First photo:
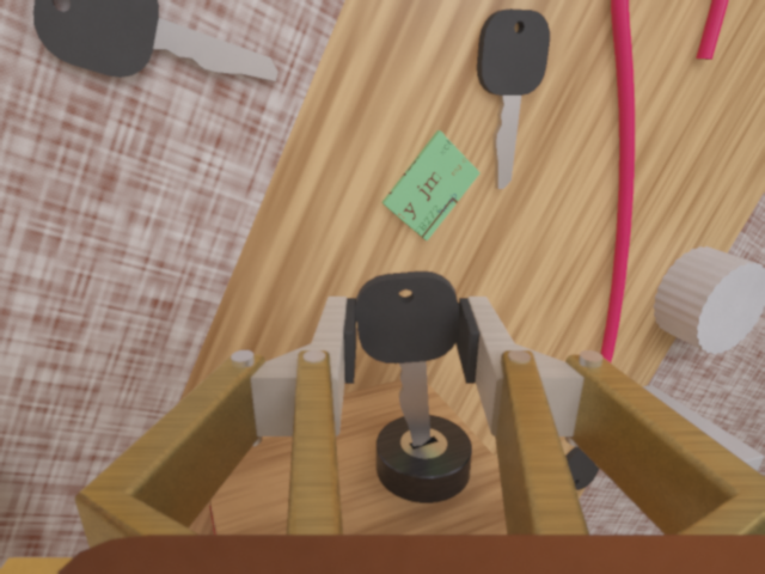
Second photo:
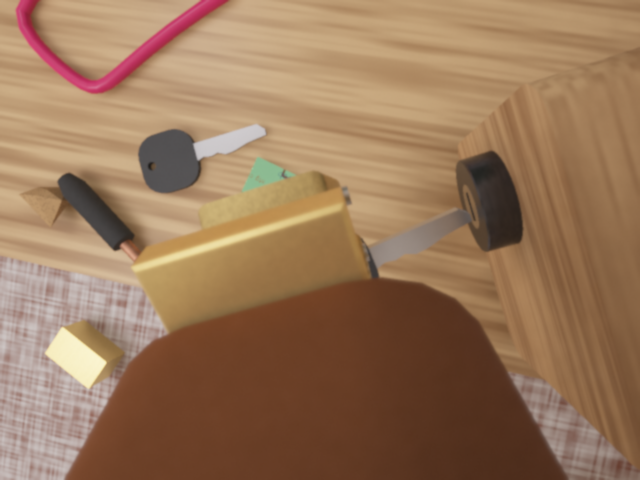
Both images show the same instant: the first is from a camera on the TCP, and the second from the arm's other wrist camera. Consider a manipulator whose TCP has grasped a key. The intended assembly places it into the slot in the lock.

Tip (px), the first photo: x=417, y=442
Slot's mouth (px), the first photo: x=423, y=442
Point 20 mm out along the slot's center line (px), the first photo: x=425, y=389
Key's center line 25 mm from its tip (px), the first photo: x=412, y=381
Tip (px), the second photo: x=469, y=216
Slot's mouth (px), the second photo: x=470, y=206
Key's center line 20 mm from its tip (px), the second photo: x=411, y=241
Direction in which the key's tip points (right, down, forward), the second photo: [0.91, -0.40, -0.07]
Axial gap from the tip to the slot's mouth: 1.4 mm
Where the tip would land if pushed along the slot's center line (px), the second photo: x=473, y=214
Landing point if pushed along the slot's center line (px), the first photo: x=416, y=446
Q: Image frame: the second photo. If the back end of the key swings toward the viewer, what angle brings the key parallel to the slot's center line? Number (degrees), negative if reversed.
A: -4
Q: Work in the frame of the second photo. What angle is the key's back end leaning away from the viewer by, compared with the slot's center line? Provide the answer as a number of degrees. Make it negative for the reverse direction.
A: -4
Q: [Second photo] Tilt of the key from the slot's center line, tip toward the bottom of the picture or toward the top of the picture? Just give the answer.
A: Up
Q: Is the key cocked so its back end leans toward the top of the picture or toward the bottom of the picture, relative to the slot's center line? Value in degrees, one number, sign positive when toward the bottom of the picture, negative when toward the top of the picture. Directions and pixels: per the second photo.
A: 8
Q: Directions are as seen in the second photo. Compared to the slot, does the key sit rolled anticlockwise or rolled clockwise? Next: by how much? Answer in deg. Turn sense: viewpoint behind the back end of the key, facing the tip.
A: 23° clockwise
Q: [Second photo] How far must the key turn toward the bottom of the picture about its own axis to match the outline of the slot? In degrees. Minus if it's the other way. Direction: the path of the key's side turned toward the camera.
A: -23
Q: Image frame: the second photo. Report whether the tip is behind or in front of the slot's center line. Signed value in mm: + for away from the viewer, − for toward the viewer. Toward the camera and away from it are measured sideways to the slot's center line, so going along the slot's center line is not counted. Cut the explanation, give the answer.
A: -0.5
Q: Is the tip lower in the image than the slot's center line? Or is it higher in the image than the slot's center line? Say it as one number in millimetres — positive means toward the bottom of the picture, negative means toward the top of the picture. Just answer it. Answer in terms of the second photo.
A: 2.8
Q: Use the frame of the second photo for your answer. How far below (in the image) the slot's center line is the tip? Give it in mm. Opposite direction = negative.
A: 2.8
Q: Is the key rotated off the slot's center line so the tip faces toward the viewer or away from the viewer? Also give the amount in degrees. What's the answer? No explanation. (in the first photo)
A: 8° away
